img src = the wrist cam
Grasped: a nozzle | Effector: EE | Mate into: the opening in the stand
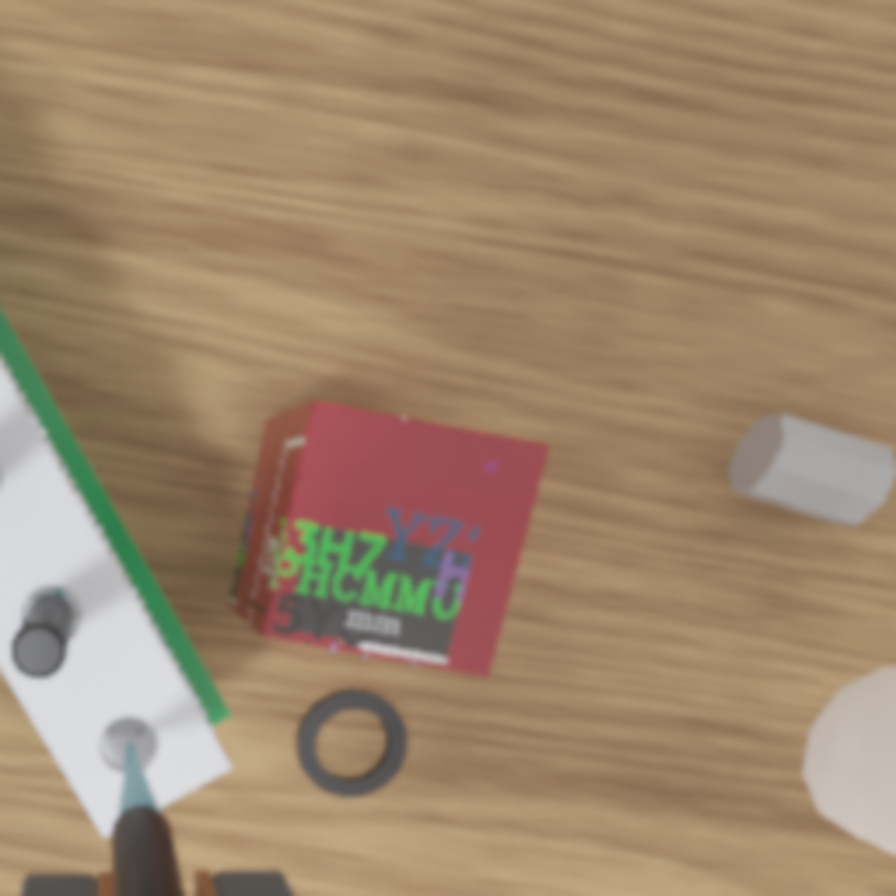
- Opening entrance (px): [128, 745]
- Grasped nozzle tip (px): [130, 746]
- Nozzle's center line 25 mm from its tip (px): [134, 779]
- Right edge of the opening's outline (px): [158, 745]
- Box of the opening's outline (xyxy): [98, 716, 158, 774]
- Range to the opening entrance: 22.2 cm
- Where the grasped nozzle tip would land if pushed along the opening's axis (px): [129, 737]
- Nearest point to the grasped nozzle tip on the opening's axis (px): [129, 754]
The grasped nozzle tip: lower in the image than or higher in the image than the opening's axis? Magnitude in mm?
1.7 mm higher
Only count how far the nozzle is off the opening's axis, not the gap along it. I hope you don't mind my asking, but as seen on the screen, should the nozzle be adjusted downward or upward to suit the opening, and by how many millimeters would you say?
Downward, 1.7 mm
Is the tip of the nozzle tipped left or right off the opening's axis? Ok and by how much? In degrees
0°
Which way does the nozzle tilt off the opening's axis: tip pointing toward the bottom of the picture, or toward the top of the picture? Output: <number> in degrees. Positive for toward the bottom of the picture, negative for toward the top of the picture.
0
